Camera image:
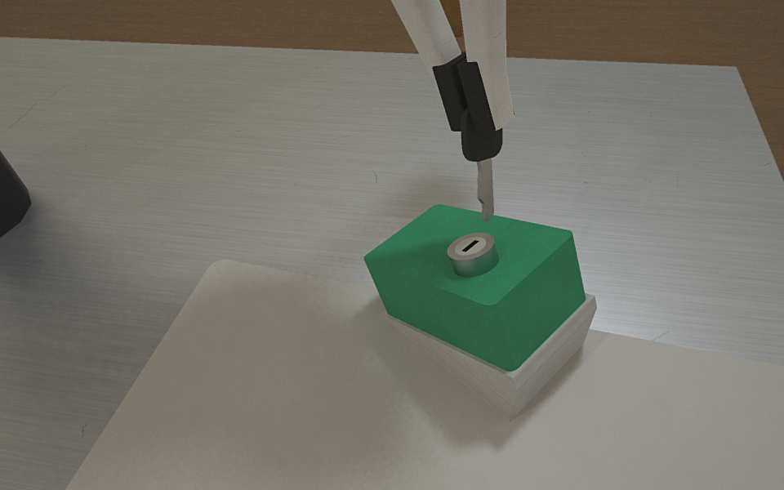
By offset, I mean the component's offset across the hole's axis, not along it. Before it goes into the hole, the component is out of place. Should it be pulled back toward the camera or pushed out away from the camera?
Pulled back
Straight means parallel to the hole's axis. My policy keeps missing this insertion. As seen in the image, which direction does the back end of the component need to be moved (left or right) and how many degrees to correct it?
Left, 13 degrees
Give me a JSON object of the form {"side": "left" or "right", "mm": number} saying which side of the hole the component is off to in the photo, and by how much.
{"side": "right", "mm": 10.2}
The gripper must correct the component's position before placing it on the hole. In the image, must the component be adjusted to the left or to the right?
To the left
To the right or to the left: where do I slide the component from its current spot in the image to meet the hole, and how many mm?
To the left, 10.2 mm
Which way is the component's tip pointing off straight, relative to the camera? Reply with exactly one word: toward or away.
toward
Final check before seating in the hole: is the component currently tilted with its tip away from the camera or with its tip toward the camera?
It is tilted with its tip 11° toward the camera.
